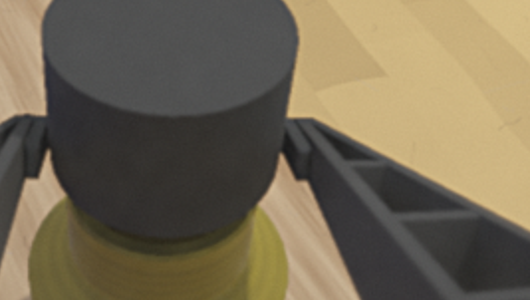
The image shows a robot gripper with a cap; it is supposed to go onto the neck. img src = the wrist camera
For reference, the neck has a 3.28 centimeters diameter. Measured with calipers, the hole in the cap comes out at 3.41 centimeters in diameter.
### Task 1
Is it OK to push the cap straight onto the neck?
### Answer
Yes. It's lined up and straight, so push it straight on.
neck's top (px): (162, 182)
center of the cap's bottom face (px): (164, 148)
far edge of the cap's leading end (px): (167, 74)
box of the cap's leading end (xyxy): [49, 74, 277, 238]
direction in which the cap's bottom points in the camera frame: [-0.03, 0.81, 0.59]
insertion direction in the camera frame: [-0.02, 0.81, 0.59]
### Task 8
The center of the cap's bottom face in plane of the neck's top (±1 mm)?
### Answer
no
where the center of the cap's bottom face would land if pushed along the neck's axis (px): (162, 183)
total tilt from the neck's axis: 0°
